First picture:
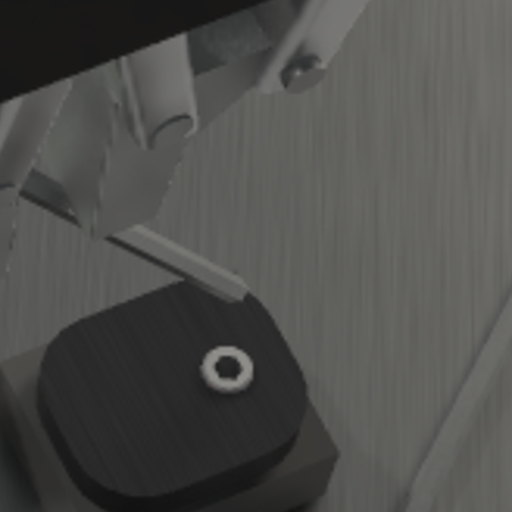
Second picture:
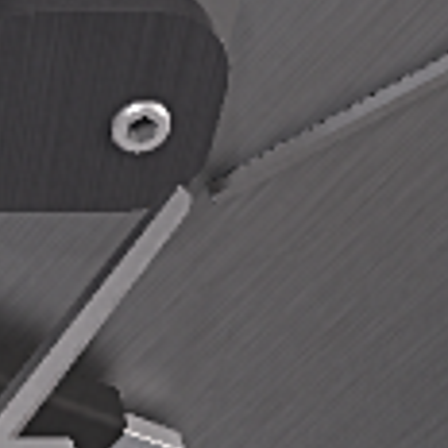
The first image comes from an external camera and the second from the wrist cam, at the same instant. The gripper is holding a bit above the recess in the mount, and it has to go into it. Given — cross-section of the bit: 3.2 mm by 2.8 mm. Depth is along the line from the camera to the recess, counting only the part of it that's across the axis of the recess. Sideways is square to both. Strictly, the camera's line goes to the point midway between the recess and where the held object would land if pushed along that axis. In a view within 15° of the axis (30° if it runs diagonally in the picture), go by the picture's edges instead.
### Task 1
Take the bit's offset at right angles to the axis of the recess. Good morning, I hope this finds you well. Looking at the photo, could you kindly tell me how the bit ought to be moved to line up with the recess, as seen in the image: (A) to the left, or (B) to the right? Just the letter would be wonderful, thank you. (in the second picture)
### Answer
A
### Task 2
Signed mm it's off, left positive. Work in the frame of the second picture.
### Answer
-1.1 mm
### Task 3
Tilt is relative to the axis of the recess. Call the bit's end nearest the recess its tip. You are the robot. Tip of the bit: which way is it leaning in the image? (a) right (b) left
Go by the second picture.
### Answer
a
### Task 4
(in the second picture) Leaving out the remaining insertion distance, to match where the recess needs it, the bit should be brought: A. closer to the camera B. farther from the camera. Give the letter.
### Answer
B
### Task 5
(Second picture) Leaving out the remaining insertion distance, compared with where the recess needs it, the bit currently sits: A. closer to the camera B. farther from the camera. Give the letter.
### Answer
A
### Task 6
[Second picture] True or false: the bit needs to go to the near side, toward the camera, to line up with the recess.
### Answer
False
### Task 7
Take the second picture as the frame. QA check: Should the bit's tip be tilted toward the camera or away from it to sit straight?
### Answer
The tip should be tilted 17° toward the camera.
